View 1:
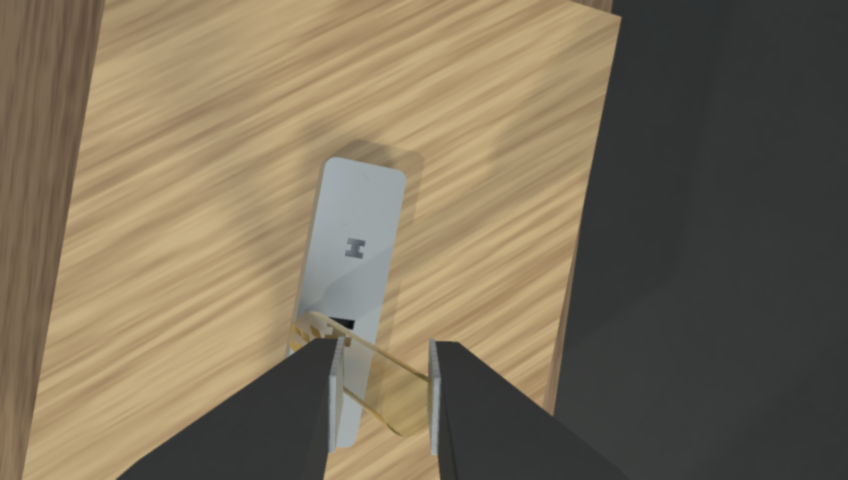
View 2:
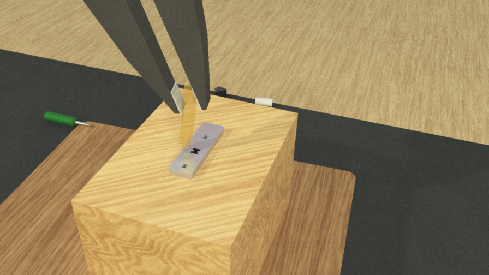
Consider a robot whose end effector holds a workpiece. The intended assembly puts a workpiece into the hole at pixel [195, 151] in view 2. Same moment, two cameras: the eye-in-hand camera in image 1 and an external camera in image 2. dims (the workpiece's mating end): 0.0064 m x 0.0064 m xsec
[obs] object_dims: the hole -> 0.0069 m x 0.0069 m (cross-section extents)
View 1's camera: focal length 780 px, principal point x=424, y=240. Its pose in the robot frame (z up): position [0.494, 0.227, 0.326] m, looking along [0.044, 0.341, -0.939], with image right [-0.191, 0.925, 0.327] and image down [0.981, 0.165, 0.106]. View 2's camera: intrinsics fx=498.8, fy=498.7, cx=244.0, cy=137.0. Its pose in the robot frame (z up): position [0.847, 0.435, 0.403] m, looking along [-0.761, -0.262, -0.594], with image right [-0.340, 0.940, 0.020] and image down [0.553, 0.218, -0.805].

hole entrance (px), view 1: x=339, y=332
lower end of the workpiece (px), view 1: x=305, y=331
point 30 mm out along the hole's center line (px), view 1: x=369, y=360
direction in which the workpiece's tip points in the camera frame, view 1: [-0.45, -0.11, 0.89]
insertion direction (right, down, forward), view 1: [-0.33, -0.11, 0.94]
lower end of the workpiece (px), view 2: x=185, y=146
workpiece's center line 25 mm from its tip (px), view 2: x=187, y=124
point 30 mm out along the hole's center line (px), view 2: x=194, y=123
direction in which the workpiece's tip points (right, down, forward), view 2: [-0.15, 0.78, 0.61]
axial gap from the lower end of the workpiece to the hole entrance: 3 mm
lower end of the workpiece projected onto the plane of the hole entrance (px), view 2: x=185, y=148
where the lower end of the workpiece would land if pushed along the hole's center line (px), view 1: x=303, y=328
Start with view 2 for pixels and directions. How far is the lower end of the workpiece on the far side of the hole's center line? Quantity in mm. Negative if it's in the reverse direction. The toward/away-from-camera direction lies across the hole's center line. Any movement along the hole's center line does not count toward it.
4
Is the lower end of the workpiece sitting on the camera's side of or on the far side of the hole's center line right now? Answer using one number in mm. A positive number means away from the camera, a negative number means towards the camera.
4
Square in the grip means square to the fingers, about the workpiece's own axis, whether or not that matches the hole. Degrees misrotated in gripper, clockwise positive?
-15.3°
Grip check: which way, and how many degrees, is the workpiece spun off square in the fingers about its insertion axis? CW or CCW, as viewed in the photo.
CCW 15.3°
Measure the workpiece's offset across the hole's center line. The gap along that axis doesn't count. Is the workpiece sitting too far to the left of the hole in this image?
Yes
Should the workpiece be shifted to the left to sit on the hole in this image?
No
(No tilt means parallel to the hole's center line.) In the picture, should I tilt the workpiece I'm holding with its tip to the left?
No
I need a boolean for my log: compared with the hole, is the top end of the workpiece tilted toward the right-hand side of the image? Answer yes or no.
yes
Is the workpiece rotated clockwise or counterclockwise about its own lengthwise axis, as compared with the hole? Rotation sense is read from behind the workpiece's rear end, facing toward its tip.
counterclockwise
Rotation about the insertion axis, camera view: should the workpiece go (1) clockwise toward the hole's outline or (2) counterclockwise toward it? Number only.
1
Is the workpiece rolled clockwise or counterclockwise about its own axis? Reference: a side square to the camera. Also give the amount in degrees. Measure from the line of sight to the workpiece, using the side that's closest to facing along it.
Hard to tell from this view: somewhere between 18.0 degrees clockwise and 35.0 degrees counterclockwise. I'd look again from closer, or from another side.
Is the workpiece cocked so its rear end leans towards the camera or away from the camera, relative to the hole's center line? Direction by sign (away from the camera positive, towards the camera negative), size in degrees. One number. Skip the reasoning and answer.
-2.8
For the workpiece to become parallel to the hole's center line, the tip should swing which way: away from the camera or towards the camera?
towards
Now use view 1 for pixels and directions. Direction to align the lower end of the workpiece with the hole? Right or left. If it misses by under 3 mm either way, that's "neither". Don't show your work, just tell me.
right
